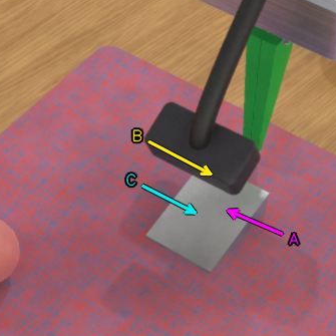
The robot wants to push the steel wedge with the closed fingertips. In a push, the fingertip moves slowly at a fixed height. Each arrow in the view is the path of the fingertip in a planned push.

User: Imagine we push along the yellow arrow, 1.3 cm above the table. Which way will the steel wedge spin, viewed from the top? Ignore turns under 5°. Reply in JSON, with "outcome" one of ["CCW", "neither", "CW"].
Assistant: {"outcome": "CW"}
